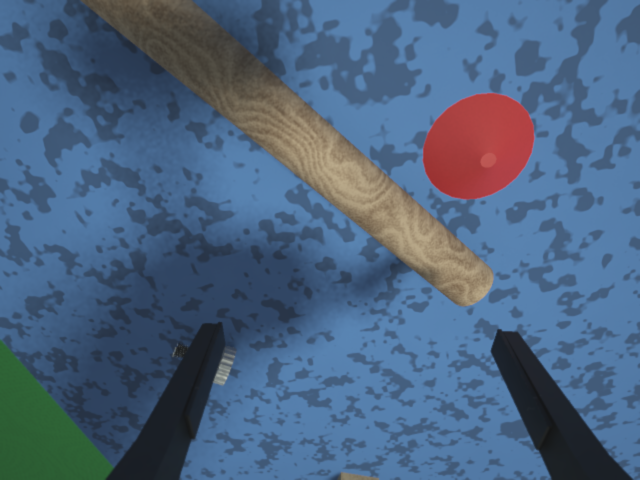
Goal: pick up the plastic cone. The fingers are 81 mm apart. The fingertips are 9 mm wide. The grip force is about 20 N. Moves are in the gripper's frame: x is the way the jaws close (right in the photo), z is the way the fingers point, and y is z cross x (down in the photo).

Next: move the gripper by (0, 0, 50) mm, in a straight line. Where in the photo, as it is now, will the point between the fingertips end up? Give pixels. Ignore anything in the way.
(351, 249)

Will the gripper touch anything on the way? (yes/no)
yes
